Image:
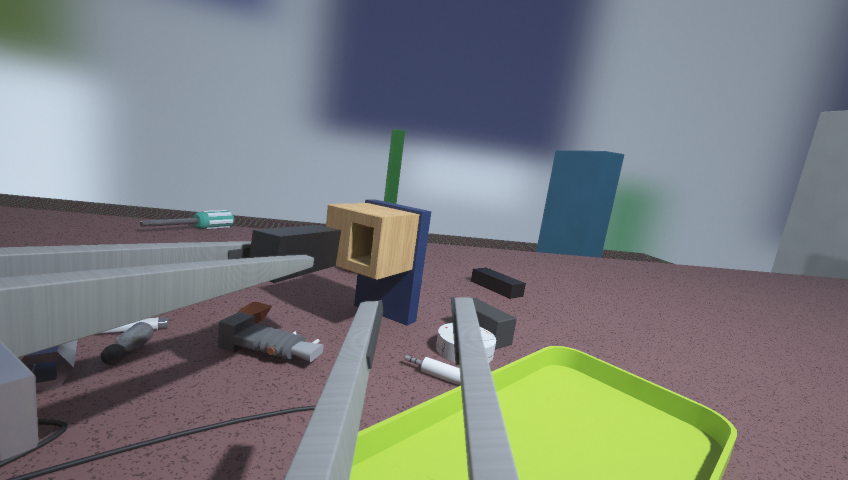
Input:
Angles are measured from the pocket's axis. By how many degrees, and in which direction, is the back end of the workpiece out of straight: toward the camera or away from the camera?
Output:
15.6°, toward the camera
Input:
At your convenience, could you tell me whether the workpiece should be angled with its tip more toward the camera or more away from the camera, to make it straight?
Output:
Toward
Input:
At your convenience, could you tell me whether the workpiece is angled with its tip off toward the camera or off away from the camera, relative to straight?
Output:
Away
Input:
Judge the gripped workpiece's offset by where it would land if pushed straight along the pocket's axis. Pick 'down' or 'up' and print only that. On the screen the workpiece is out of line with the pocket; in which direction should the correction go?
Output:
down
